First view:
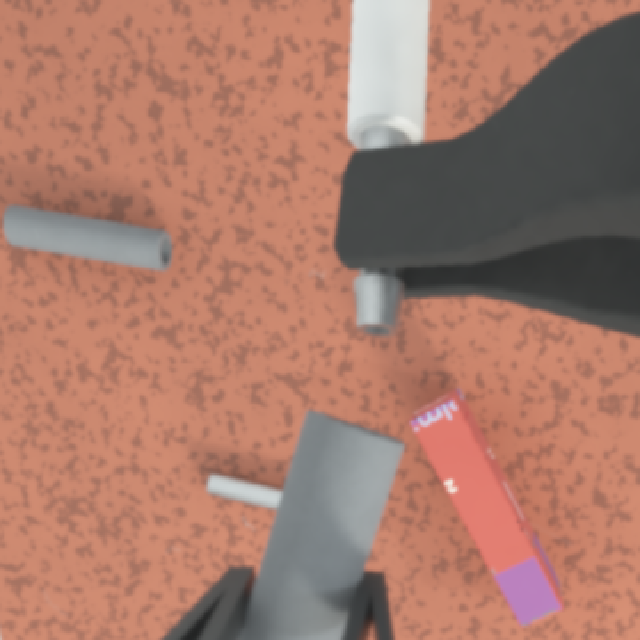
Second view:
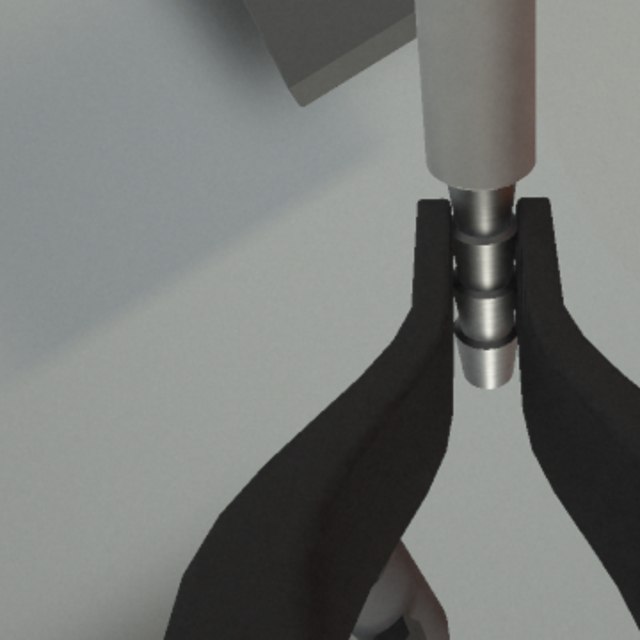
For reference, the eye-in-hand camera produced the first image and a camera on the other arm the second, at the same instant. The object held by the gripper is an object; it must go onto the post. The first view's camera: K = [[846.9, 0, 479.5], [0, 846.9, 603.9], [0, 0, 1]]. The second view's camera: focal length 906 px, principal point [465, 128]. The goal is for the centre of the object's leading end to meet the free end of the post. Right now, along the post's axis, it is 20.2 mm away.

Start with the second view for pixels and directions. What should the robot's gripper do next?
Tilt the object's rear end 7° left and 20° towards the camera, pivoting on its leading end. Shift the object 20.2 mm right and 6.5 mm away from the camera. Then guide it straight on.
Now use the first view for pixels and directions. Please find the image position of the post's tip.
[377, 330]
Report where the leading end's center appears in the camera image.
[356, 426]
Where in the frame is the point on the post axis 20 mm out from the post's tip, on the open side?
[372, 459]
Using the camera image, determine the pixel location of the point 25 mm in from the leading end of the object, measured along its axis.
[300, 607]
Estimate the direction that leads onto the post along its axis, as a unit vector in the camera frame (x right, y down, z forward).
[0.04, -1.00, 0.04]
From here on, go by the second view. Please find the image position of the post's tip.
[488, 370]
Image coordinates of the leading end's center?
[341, 544]
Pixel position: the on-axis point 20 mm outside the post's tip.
[492, 480]
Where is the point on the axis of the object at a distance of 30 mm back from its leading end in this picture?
[385, 600]
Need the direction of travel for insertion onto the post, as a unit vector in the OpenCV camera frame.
[-0.04, -0.87, -0.49]
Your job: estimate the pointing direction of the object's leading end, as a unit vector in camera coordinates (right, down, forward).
[-0.12, -0.63, -0.77]
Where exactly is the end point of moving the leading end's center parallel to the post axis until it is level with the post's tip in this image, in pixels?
[322, 432]
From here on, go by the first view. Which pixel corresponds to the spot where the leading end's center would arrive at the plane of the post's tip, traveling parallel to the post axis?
[363, 271]
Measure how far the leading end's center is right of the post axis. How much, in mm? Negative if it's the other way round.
-2.3
